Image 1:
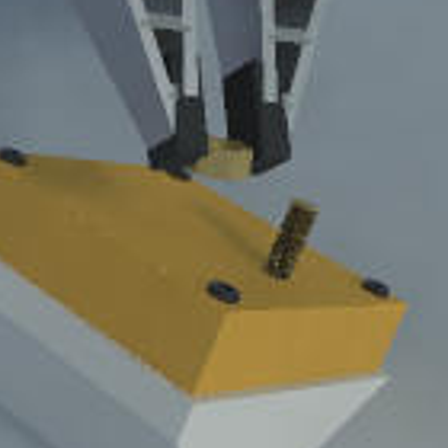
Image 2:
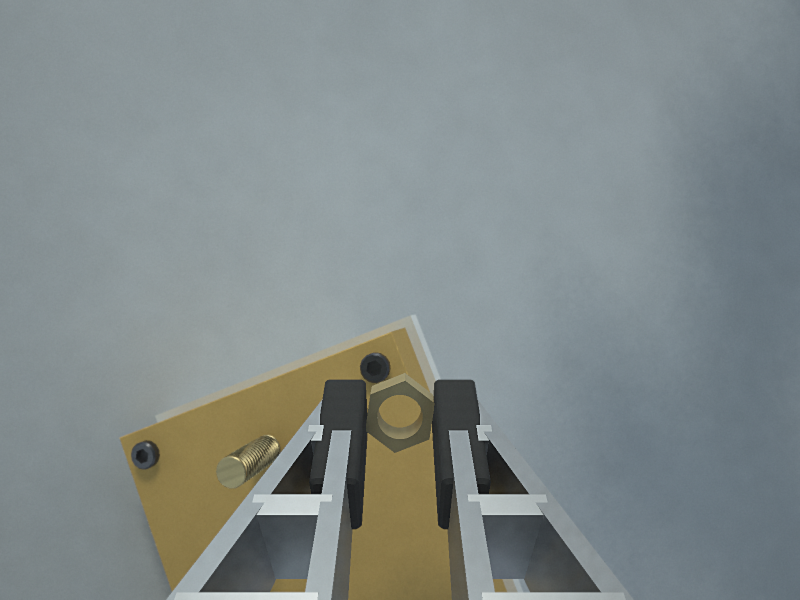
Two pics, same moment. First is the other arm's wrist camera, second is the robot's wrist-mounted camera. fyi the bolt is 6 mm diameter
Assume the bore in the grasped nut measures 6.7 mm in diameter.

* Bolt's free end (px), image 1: (305, 203)
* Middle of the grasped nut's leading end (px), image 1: (216, 172)
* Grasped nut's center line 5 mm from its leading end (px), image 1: (221, 144)
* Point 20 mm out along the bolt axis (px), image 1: (346, 108)
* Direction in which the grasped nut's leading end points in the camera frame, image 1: [-0.17, 0.96, 0.21]
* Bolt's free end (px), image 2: (230, 472)
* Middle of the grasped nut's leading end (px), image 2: (399, 406)
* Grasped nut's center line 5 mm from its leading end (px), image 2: (399, 416)
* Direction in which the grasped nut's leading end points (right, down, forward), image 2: [0.00, -0.10, 1.00]
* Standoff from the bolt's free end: 5.0 mm
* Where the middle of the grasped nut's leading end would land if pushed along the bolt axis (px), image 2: (405, 400)
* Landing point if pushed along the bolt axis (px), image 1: (205, 199)
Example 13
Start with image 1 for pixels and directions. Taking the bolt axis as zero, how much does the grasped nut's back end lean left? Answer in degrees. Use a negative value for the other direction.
11.6
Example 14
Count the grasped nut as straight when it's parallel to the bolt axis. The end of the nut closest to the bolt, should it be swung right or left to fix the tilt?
It should be swung left.
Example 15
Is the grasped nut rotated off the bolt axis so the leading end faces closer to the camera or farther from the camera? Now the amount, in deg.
Farther, 1.8°
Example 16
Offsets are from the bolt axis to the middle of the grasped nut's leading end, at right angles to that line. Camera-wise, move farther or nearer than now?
Farther
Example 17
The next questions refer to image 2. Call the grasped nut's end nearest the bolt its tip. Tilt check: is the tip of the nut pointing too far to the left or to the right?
left
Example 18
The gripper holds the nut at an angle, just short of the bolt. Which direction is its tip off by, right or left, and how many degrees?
Left, 10.4 degrees
